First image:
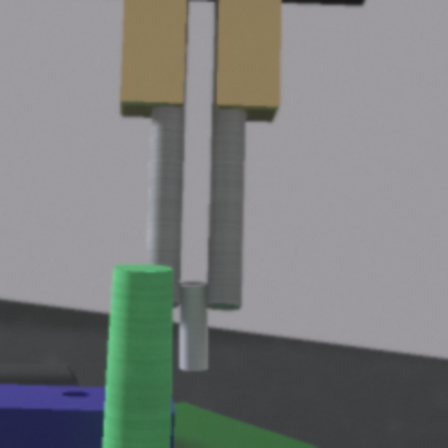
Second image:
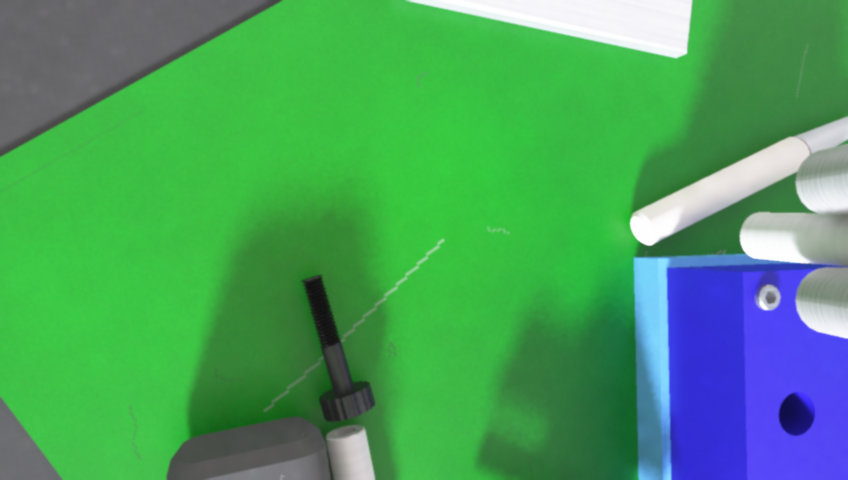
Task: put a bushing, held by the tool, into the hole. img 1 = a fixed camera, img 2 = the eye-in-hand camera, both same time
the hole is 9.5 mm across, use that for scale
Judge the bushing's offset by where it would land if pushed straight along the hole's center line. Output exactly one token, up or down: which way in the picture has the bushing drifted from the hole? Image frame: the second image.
up
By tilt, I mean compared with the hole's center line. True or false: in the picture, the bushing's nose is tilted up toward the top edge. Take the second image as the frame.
True
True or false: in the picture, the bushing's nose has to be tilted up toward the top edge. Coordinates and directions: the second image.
False
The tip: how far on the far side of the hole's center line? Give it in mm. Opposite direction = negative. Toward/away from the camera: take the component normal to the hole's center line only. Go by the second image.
-21.6
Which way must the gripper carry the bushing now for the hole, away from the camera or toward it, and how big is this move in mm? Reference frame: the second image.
Away from the camera, 21.6 mm.
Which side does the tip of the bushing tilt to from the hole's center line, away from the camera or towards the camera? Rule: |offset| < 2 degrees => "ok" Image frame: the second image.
Towards
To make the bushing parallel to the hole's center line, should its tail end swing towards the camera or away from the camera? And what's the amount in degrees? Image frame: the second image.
Towards, 2.6 degrees
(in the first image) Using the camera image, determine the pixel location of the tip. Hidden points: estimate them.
[194, 367]
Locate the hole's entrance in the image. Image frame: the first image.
[76, 394]
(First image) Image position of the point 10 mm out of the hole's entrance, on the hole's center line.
[77, 363]
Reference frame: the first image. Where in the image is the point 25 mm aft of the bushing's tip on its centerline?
[193, 293]
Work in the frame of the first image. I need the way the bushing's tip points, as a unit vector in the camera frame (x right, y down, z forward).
[0.01, 1.00, 0.01]
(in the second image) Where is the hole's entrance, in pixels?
[797, 413]
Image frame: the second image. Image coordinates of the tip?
[759, 235]
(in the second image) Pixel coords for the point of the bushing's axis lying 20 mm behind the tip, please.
[843, 239]
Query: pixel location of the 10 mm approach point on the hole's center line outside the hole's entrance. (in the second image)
[834, 425]
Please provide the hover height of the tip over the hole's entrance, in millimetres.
7.1 mm
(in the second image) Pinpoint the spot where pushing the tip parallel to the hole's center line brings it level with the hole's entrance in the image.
[735, 235]
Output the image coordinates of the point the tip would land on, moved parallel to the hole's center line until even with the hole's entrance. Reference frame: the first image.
[193, 389]
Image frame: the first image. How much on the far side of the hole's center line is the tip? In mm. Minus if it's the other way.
15.7
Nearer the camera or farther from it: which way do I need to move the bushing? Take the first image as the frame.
Nearer the camera.
